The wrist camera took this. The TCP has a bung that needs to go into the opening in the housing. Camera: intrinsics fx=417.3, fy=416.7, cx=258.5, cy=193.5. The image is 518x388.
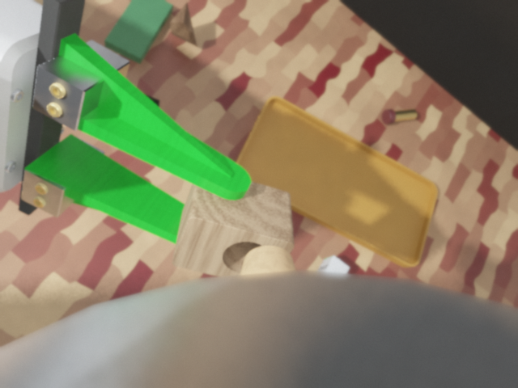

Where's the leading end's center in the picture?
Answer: (268, 262)
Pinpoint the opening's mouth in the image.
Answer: (246, 258)
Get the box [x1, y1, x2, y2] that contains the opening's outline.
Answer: [222, 241, 271, 273]
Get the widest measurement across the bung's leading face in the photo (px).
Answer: 49 px
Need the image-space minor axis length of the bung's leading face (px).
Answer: 32 px
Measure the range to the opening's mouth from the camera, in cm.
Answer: 16.0 cm
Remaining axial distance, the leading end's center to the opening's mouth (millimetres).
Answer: 26.1 mm
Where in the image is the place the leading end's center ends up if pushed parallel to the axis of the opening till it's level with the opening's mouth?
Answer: (267, 201)
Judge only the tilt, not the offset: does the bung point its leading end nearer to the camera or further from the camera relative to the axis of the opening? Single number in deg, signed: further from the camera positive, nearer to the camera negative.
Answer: +1
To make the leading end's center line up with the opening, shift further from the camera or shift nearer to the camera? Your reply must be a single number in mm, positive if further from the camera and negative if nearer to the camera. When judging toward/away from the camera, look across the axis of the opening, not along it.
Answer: +28.8
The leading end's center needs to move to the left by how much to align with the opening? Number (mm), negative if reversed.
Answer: +7.1
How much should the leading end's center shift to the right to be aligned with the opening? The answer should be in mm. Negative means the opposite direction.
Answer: -7.1
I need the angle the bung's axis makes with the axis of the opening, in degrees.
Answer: 1°
